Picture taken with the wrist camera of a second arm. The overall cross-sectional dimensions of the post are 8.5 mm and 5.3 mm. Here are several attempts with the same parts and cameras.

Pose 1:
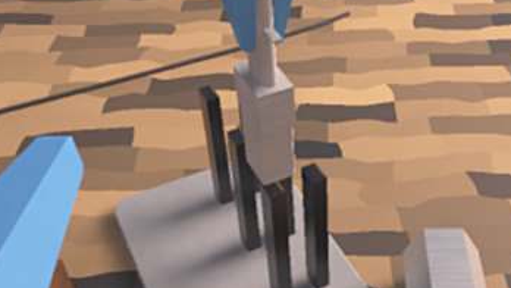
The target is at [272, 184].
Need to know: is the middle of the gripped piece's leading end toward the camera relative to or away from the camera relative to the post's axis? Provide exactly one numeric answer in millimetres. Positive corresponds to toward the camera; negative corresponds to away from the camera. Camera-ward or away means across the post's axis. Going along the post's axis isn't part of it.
0

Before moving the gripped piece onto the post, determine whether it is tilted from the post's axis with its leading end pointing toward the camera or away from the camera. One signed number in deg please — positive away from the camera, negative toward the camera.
0

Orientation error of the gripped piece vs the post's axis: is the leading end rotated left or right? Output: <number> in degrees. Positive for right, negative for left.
0

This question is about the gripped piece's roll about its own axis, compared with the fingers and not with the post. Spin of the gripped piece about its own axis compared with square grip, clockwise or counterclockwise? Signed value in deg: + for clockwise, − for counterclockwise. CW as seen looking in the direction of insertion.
0

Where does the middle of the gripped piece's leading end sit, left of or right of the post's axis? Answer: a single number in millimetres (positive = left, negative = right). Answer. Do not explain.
0

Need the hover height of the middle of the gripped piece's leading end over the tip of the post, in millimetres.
7 mm

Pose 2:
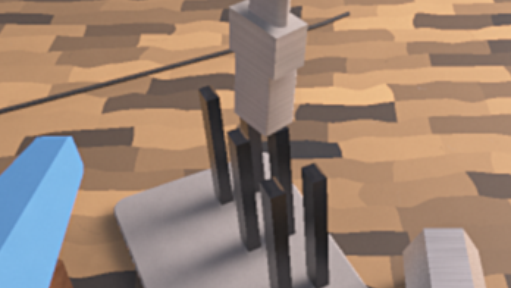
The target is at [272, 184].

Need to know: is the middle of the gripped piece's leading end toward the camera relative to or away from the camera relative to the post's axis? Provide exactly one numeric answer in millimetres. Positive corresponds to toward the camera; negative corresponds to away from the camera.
3

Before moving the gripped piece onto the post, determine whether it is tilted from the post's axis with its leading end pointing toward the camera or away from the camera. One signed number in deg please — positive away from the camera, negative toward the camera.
3

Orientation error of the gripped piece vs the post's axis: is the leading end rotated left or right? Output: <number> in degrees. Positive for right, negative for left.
-6

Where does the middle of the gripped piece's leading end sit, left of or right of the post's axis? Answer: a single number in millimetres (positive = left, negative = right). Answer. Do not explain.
1

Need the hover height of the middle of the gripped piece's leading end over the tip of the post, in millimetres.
29 mm

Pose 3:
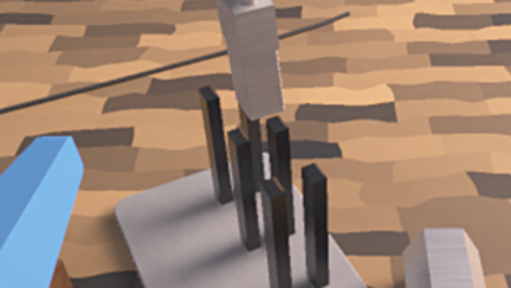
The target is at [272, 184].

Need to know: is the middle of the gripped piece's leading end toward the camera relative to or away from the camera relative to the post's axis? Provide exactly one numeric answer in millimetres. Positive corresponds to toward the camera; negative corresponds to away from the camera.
-3

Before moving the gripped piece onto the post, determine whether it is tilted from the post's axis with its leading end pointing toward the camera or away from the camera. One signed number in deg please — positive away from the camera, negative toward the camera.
-4

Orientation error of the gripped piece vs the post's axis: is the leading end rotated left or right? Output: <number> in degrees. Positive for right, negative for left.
3

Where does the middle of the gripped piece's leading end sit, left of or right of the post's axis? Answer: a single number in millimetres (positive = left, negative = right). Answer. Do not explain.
1

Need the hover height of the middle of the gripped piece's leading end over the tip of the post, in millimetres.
28 mm

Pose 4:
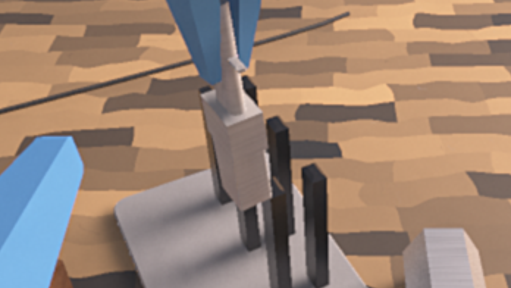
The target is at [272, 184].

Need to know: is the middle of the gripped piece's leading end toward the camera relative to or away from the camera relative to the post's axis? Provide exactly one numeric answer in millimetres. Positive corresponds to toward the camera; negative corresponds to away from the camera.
3

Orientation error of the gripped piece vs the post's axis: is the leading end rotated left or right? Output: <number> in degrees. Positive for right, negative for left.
3

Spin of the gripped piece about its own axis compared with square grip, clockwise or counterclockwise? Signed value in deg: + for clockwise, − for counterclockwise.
11

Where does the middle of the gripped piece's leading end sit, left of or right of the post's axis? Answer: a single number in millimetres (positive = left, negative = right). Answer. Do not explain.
8

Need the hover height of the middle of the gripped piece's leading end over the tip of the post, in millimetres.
1 mm

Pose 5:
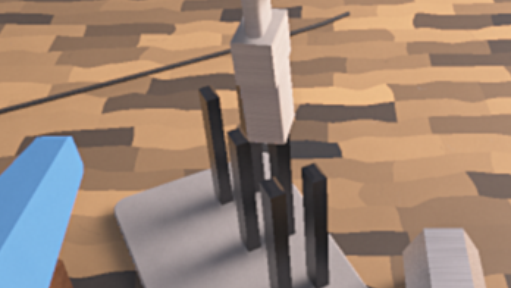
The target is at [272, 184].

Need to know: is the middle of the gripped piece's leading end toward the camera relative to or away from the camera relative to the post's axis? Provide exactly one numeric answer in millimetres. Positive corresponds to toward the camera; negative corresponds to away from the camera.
4

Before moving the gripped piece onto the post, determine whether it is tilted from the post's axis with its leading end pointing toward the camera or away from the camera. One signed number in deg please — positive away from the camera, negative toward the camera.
0

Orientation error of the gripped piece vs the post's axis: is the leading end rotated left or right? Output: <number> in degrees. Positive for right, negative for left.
2

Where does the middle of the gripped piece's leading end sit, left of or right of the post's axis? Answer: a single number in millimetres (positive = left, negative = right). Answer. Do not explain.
-1

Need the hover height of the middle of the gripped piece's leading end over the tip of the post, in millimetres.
25 mm

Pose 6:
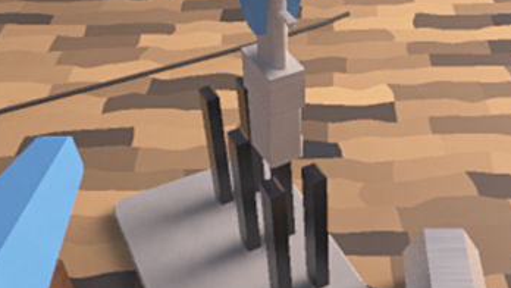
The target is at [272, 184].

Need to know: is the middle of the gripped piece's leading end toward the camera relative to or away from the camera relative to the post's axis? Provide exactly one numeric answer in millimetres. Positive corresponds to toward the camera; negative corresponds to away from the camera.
-3

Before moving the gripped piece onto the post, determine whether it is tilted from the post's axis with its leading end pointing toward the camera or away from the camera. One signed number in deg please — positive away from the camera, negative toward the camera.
2

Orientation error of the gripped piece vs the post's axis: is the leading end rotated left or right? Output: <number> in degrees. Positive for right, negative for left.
-1

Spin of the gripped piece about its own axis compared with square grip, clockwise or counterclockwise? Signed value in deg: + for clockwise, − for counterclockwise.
-3

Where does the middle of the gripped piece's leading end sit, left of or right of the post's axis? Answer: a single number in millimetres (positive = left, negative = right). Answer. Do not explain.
-2

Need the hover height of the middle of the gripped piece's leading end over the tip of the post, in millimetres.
11 mm

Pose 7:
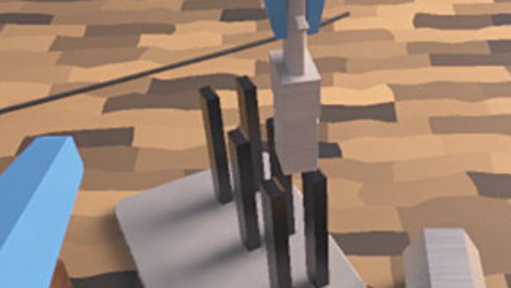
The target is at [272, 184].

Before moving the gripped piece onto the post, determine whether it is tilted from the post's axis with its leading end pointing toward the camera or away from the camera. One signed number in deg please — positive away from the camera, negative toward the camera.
-1

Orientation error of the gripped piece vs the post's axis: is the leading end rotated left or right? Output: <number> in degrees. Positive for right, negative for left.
-2

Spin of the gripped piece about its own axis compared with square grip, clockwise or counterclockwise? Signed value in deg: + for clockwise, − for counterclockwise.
0

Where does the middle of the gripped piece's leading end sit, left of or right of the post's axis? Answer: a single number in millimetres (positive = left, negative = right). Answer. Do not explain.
-8

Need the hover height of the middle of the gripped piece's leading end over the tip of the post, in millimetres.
10 mm

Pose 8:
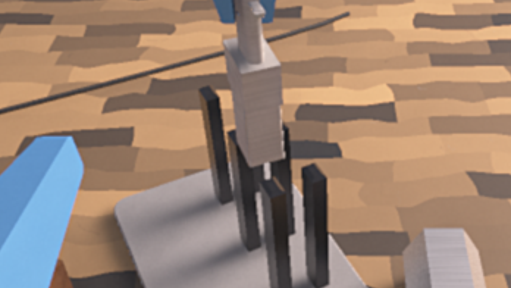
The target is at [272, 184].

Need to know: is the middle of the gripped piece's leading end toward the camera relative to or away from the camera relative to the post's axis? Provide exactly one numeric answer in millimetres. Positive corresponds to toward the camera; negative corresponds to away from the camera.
1

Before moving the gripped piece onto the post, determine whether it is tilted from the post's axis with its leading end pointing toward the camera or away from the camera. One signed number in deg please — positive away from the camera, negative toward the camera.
0

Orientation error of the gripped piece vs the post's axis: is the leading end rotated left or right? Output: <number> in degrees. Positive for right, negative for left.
0

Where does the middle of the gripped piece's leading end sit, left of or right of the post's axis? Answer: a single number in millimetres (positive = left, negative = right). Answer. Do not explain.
3

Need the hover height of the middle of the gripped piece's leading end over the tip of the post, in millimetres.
16 mm
